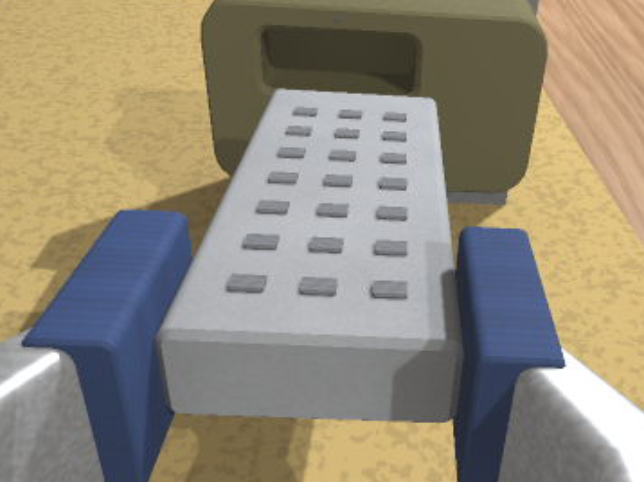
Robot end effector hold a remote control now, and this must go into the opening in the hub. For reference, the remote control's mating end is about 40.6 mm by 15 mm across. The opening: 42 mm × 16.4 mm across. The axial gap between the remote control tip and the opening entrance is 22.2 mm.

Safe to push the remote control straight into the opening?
No. Tilt the remote control's back end 4° away from the camera, pivoting on its tip. Shift the remote control 6.0 mm left and 5.3 mm toward the camera. Then slide it straight in.
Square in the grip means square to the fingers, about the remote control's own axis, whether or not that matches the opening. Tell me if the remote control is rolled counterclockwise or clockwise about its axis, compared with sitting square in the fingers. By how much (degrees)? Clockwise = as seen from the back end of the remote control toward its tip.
0°
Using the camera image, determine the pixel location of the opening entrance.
(338, 65)
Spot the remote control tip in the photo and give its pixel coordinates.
(354, 121)
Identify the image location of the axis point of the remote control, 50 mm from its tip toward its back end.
(339, 211)
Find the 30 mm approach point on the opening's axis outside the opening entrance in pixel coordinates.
(331, 111)
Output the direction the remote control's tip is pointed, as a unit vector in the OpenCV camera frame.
[-0.02, -0.55, 0.84]
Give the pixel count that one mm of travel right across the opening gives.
3.7
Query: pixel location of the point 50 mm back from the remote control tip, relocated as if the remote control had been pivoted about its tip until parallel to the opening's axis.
(344, 228)
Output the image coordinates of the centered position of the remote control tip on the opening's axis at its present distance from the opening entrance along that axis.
(333, 97)
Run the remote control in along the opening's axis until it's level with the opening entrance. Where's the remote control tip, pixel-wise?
(358, 87)
